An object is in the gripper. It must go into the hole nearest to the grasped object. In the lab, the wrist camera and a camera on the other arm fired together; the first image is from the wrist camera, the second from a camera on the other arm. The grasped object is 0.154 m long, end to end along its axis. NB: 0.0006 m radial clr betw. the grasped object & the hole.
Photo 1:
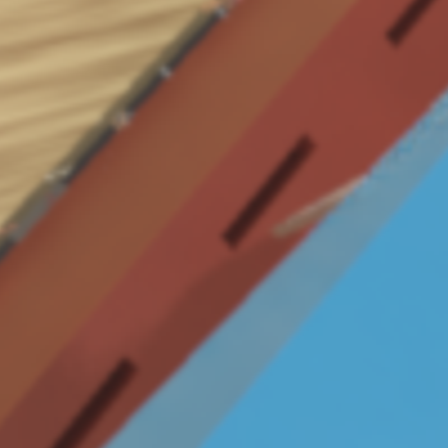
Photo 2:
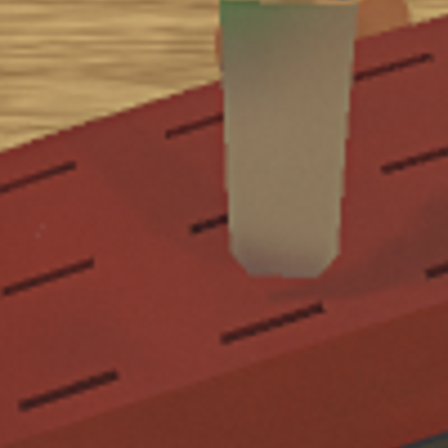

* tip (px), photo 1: [311, 209]
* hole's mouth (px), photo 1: [270, 190]
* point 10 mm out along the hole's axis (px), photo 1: [319, 174]
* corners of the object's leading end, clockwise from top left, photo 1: [269, 229], [348, 184], [351, 189], [272, 234]
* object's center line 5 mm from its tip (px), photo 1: [330, 200]
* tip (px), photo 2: [283, 275]
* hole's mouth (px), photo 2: [272, 323]
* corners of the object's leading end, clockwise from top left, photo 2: [250, 272], [317, 274], [317, 277], [250, 275]
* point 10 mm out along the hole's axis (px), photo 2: [262, 291]
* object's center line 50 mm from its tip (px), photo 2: [286, 97]
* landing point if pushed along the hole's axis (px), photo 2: [293, 309]
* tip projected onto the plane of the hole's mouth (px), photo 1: [258, 225]
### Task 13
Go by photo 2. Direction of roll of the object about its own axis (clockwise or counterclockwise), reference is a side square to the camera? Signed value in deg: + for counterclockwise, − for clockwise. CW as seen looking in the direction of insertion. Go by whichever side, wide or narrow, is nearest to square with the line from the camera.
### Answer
-2
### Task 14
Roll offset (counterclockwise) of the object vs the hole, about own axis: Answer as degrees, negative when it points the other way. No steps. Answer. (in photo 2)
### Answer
-17
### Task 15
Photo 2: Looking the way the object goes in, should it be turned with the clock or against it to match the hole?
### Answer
Against it
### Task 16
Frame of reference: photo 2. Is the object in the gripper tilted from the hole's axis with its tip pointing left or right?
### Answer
left
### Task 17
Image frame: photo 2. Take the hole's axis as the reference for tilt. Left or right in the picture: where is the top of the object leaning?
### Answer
Right
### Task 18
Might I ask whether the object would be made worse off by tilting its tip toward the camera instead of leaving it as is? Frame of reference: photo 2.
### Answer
No
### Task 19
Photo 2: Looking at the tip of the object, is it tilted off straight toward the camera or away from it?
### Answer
Away
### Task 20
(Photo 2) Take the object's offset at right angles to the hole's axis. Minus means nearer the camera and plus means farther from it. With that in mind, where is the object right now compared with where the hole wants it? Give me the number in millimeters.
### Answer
+1.7 mm
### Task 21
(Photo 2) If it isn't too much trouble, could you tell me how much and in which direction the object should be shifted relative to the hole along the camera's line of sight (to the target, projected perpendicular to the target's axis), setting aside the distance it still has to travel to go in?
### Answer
1.7 mm toward the camera
